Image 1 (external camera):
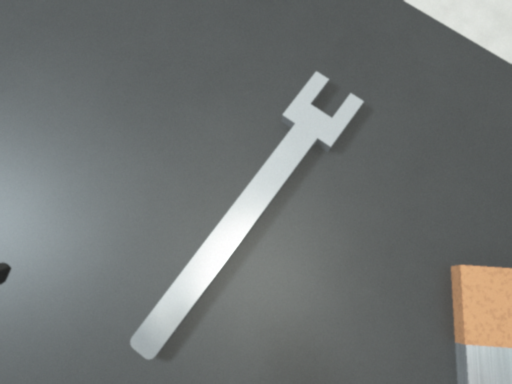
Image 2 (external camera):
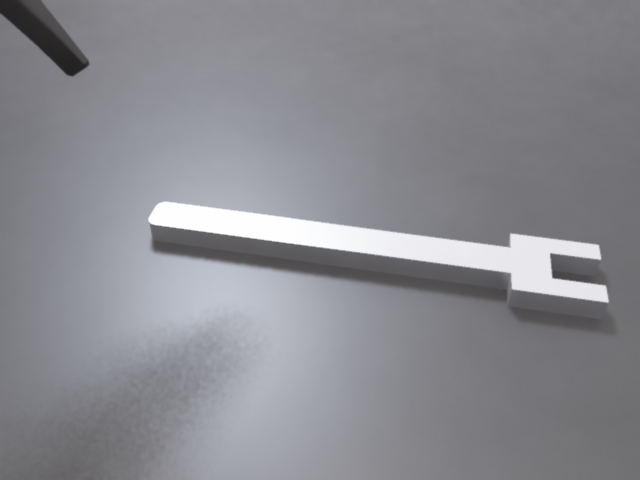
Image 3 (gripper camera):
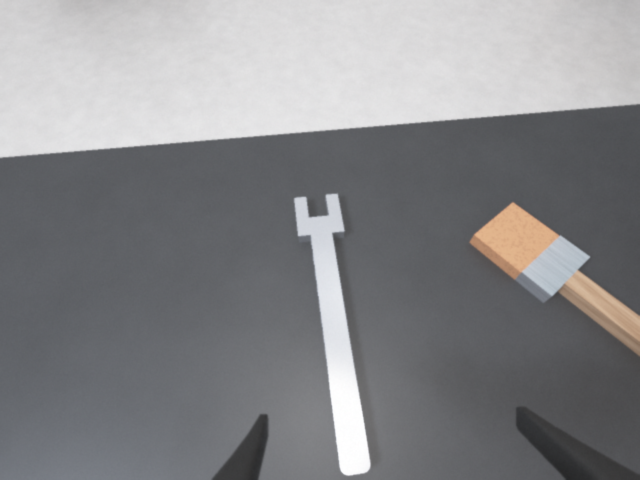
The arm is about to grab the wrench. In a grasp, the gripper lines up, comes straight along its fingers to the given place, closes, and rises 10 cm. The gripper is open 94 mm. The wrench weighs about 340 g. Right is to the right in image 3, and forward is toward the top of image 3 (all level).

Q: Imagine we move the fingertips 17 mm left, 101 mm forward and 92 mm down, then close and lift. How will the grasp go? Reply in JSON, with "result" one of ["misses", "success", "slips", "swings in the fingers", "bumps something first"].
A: {"result": "misses"}

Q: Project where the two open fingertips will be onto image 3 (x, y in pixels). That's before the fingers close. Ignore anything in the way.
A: [271, 285] and [399, 281]
